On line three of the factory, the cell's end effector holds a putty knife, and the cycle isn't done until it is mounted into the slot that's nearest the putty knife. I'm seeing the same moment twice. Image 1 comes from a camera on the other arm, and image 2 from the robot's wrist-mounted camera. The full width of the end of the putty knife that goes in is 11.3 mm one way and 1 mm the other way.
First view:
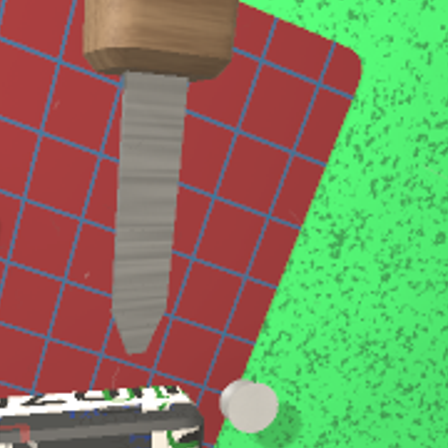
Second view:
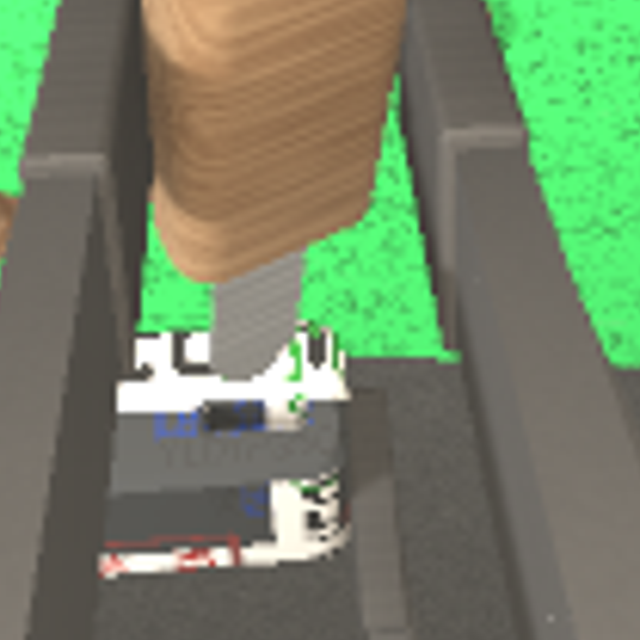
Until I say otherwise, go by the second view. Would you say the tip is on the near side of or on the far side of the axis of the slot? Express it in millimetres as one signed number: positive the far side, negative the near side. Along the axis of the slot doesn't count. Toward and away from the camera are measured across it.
0.3
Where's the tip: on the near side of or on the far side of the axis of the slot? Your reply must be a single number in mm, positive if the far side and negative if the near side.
0.3
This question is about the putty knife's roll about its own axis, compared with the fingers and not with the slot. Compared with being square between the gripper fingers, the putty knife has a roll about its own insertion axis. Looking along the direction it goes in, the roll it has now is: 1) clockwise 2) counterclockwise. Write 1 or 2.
2
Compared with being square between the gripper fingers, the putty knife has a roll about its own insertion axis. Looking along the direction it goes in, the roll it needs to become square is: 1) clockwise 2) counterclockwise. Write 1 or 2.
1
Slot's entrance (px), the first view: (136, 407)
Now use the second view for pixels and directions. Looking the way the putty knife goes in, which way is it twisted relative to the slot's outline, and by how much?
Counterclockwise, 24°
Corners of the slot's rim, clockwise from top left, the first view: (101, 407), (168, 402), (172, 408), (103, 413)
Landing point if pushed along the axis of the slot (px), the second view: (255, 411)
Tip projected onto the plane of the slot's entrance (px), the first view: (136, 407)
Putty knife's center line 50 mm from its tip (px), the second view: (265, 181)
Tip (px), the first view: (136, 353)
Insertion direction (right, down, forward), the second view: [0.01, 0.62, 0.78]
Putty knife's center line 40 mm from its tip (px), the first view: (155, 99)
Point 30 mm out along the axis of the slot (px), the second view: (242, 316)
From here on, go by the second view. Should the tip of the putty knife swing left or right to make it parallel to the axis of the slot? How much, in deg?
Right, 5 degrees
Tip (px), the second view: (251, 378)
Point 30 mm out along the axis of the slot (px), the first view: (135, 244)
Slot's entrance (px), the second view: (255, 413)
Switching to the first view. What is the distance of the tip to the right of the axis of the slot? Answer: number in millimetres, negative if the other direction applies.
0.0
